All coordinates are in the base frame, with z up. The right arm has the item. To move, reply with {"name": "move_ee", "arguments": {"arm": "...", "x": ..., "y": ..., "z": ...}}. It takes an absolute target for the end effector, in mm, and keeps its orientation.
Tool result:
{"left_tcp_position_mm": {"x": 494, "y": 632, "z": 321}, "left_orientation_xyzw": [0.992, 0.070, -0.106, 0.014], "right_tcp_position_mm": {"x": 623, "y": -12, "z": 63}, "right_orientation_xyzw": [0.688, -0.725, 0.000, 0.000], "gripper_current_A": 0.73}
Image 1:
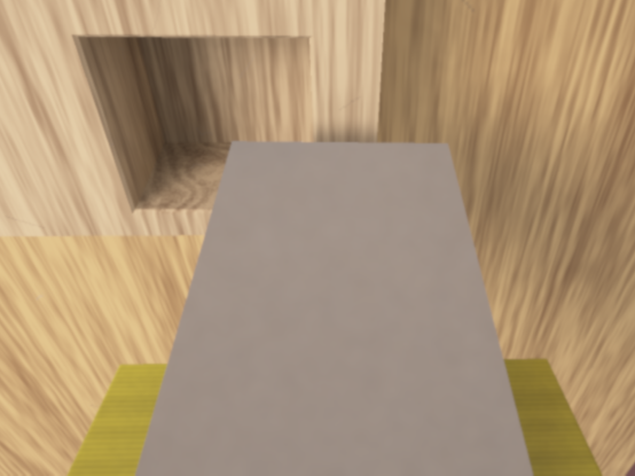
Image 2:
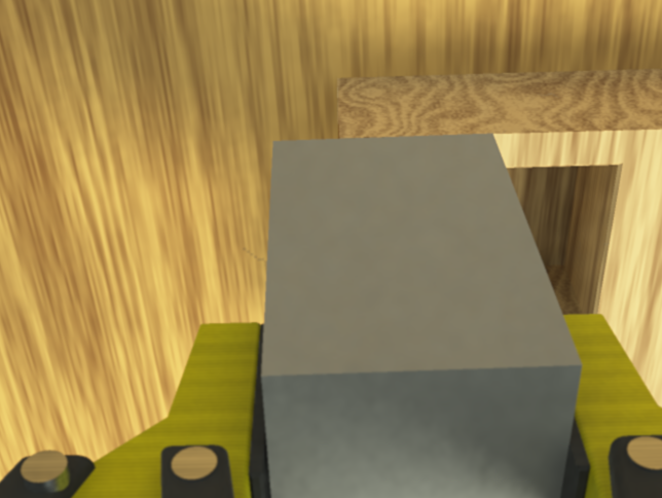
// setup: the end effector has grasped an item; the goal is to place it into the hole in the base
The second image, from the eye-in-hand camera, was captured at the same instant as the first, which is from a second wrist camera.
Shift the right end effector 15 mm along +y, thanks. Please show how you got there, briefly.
Now at {"x": 623, "y": -12, "z": 63}
Move by {"x": 0, "y": 15, "z": 0}
x: 623 + 0 = 623
y: -12 + 15 = 3
z: 63 + 0 = 63
So: {"name": "move_ee", "arguments": {"arm": "right", "x": 623, "y": 3, "z": 63}}
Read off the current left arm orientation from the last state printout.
[0.992, 0.070, -0.106, 0.014]
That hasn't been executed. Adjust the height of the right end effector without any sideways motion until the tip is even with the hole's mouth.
{"name": "move_ee", "arguments": {"arm": "right", "x": 623, "y": -12, "z": 54}}
